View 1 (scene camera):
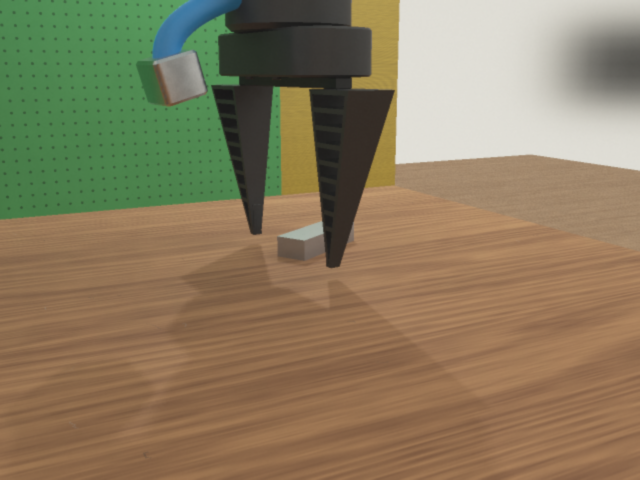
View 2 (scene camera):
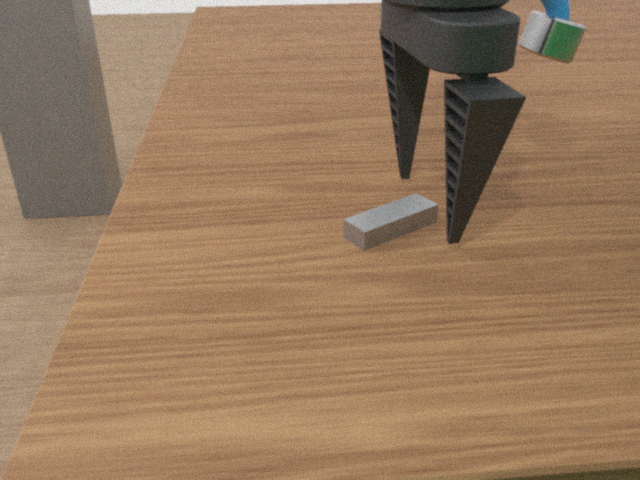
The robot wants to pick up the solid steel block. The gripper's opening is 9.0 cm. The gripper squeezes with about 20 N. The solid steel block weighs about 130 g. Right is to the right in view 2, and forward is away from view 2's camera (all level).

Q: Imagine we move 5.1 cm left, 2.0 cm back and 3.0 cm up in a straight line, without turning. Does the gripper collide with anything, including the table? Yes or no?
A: No
